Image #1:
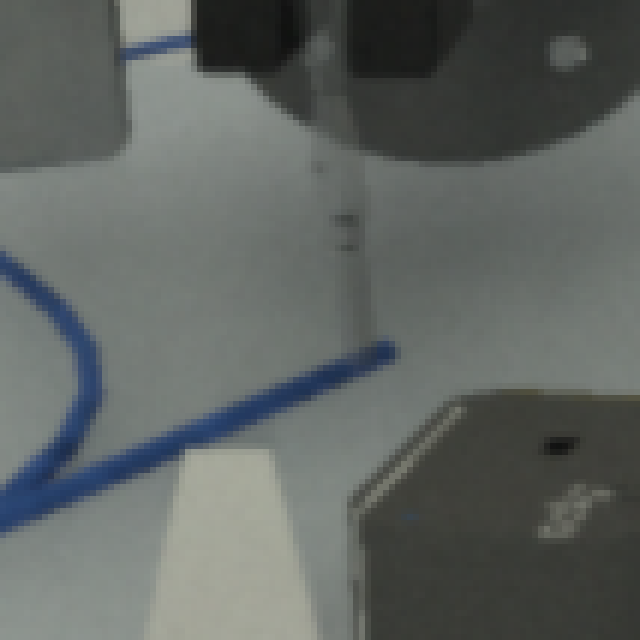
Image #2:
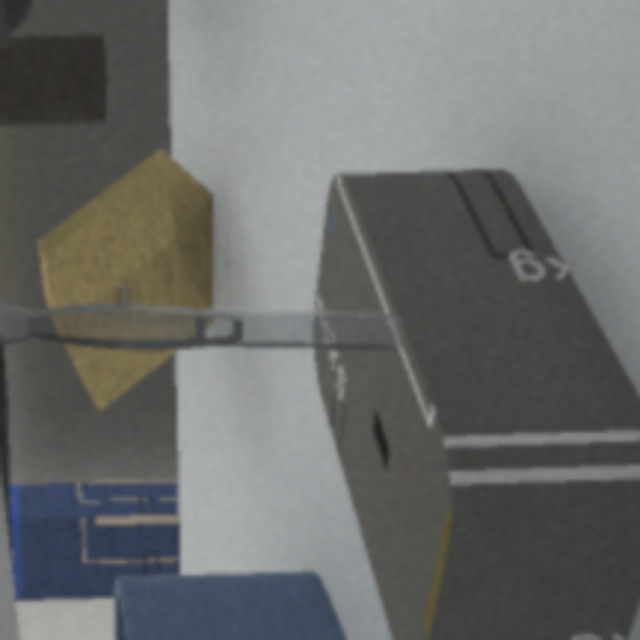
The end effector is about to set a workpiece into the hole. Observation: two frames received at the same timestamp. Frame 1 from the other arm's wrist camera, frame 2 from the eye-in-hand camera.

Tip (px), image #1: (360, 361)
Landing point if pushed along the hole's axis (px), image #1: (361, 401)
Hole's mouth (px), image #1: (559, 445)
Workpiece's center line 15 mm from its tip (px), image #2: (202, 327)
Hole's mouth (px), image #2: (380, 440)

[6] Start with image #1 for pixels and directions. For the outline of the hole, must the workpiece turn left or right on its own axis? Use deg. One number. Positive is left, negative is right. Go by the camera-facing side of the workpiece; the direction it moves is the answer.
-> 39

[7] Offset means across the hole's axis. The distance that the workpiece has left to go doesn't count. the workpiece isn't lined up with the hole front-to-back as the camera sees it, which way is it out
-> back, away from the camera

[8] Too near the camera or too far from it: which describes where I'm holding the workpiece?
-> Too far from it.
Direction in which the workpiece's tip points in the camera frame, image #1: [0.11, 0.97, 0.23]

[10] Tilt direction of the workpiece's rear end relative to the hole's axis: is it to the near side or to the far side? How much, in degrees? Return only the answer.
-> Far side, 1°
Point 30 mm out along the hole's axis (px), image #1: (551, 146)

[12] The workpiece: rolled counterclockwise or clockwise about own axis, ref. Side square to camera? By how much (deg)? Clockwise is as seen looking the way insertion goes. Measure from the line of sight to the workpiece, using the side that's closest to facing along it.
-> Hard to tell from this view: probably between 24° clockwise and 39° counterclockwise. A closer look or another angle would help.

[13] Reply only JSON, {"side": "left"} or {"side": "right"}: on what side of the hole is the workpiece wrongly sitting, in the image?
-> {"side": "left"}

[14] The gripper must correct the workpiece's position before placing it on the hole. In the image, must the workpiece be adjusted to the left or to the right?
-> To the right

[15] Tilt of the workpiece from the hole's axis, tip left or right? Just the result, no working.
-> Right

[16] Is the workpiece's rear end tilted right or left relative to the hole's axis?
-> Left
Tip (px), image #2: (391, 331)
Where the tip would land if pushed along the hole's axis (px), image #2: (448, 329)
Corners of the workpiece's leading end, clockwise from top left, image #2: (382, 312), (401, 317), (402, 350), (383, 344)
